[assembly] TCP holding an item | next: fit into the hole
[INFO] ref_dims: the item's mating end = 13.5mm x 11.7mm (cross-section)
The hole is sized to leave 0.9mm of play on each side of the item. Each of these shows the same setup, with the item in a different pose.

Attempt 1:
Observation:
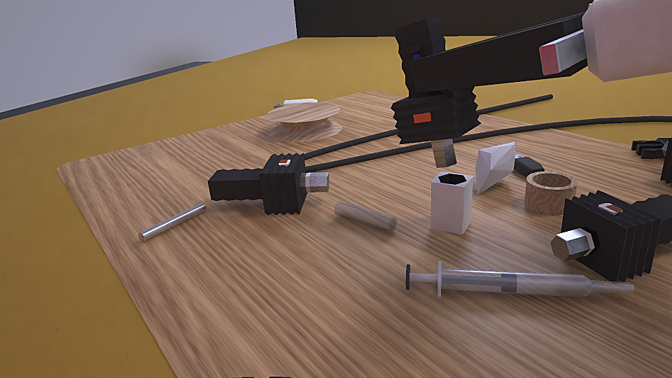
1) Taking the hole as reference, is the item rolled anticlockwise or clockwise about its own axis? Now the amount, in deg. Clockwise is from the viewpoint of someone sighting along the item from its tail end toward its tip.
7 degrees clockwise
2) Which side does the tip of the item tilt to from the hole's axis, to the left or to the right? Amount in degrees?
12 degrees right
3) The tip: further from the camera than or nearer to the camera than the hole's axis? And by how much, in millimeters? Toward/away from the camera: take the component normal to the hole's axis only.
0 mm

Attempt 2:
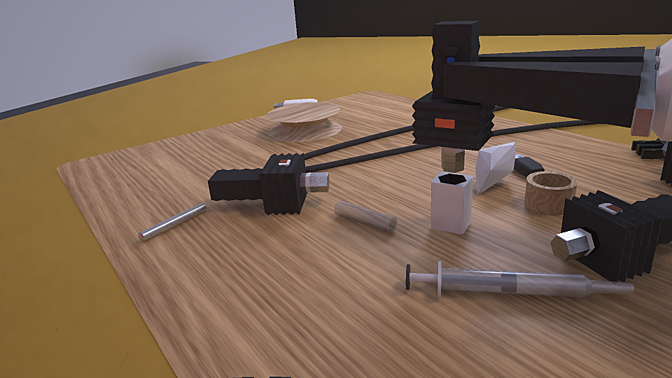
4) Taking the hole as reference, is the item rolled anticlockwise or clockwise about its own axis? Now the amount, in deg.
0 degrees
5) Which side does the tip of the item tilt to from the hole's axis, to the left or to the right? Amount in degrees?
0 degrees
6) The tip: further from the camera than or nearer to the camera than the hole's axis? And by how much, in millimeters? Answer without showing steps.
0 mm

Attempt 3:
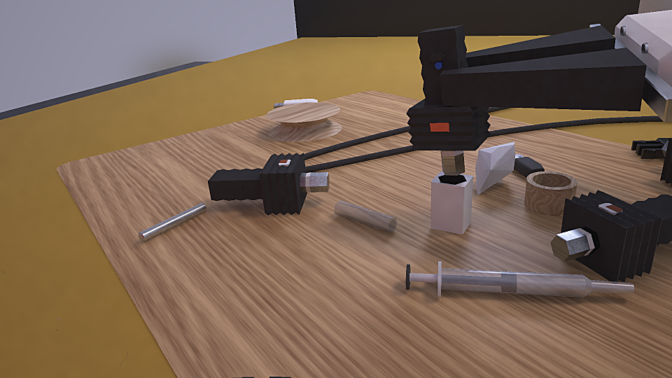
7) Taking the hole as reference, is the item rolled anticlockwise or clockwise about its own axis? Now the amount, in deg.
0 degrees
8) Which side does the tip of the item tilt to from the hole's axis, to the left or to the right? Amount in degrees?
6 degrees right
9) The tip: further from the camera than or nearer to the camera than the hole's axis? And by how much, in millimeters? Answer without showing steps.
1 mm further

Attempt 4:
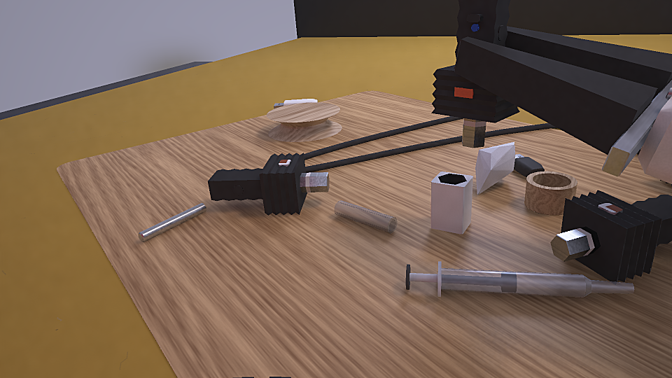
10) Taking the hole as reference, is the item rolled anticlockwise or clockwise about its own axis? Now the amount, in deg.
11 degrees clockwise
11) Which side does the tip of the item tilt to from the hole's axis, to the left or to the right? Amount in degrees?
2 degrees left
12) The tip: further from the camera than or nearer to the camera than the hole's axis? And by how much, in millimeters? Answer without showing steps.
0 mm

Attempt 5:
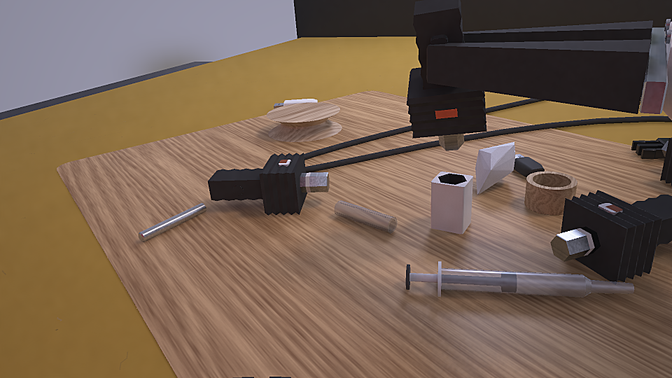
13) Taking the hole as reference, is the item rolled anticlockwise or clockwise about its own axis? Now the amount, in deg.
18 degrees anticlockwise
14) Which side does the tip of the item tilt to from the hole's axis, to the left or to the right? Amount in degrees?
6 degrees right
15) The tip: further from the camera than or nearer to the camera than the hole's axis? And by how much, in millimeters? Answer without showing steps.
5 mm nearer

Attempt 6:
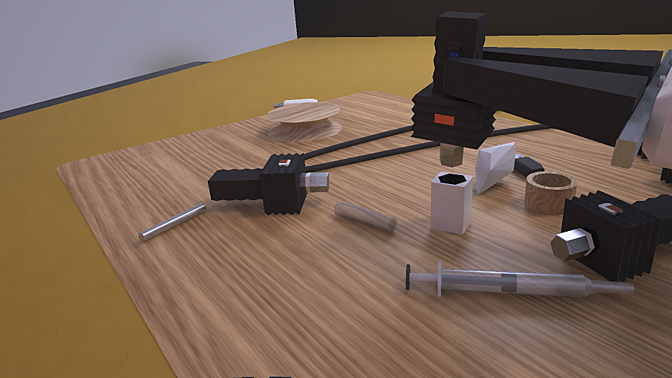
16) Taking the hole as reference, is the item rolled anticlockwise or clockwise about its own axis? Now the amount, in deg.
2 degrees clockwise
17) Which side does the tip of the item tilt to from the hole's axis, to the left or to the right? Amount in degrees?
2 degrees left
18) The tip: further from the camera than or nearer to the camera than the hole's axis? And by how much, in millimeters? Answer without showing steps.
3 mm nearer
